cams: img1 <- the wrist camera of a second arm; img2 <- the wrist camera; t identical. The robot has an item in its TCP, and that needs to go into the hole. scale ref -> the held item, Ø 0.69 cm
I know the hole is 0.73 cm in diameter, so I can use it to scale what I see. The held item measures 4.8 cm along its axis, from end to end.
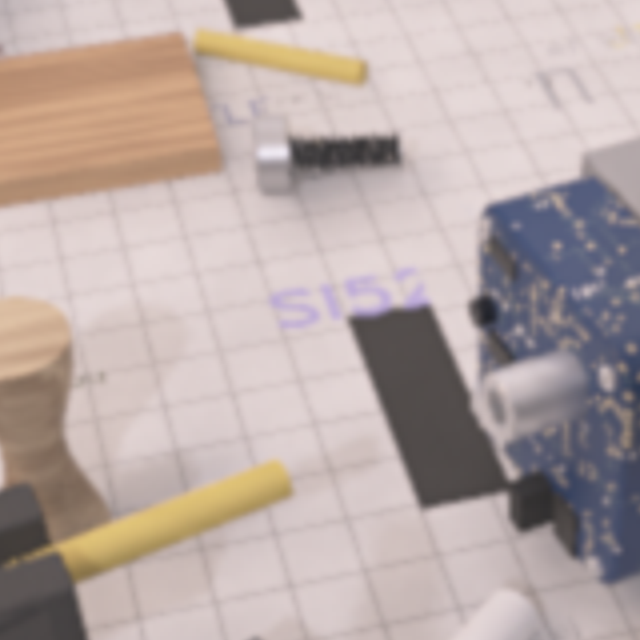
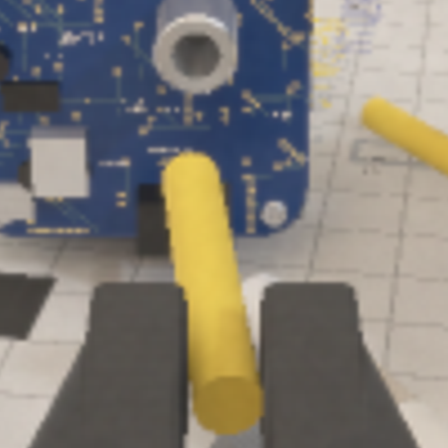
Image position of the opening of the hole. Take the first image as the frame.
[496, 407]
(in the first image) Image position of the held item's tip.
[283, 477]
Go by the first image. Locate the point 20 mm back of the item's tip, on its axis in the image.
[171, 522]
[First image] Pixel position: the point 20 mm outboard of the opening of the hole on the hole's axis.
[389, 443]
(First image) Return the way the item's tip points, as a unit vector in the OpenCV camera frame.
[0.86, -0.38, 0.33]
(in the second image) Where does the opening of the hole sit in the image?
[195, 55]
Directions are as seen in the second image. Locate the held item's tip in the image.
[190, 178]
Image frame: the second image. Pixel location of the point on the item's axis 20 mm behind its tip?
[204, 259]
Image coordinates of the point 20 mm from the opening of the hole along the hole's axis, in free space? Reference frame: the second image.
[193, 113]
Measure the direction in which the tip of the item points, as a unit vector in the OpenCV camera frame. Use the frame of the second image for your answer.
[-0.10, -0.46, 0.89]
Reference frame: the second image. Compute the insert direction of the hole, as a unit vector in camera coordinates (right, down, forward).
[0.00, -0.46, 0.89]
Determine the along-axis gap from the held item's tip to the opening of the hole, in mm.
38.8
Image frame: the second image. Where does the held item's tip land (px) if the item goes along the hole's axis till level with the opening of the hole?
[195, 56]
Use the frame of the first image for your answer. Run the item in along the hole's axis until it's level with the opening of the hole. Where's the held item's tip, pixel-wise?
[496, 408]
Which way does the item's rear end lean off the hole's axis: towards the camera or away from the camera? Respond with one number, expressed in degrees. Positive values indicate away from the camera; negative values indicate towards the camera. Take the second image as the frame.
0
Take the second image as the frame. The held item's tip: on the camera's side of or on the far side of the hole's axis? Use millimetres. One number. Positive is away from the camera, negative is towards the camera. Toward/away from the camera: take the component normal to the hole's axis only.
0.1
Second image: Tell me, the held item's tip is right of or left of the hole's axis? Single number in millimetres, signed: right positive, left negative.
0.0
